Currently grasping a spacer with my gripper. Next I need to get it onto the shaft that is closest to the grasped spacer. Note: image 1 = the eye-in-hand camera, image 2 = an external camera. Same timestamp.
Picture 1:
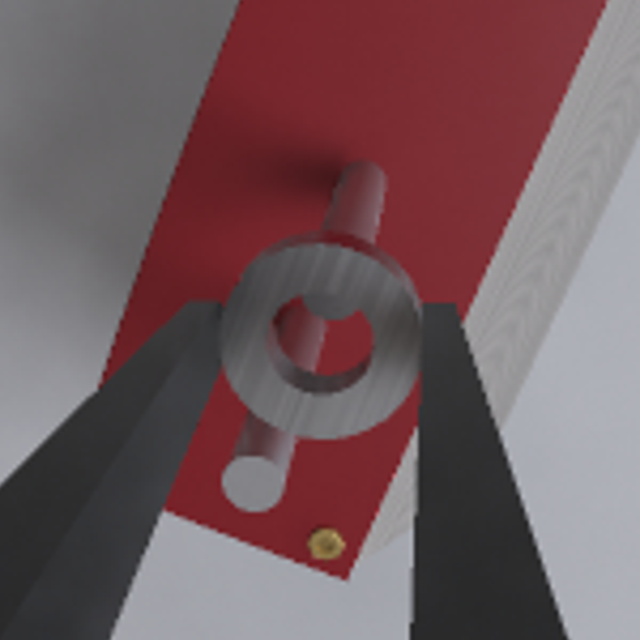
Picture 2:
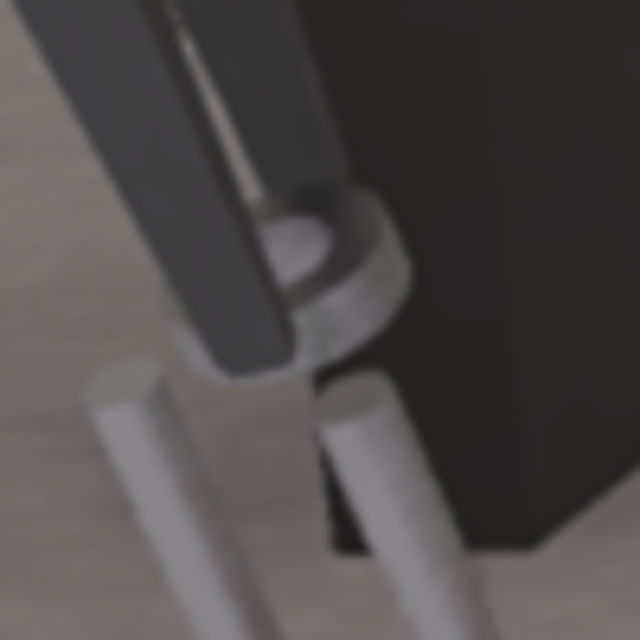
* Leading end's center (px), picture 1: [325, 325]
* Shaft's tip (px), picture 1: [332, 288]
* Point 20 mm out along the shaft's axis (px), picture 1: [313, 355]
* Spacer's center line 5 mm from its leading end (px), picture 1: [320, 343]
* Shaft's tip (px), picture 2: [351, 398]
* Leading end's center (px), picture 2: [297, 313]
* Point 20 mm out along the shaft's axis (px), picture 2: [254, 181]
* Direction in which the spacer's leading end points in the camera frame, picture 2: [0.34, 0.72, 0.61]
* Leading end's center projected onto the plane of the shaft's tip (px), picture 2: [337, 401]
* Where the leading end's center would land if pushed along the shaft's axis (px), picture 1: [332, 300]
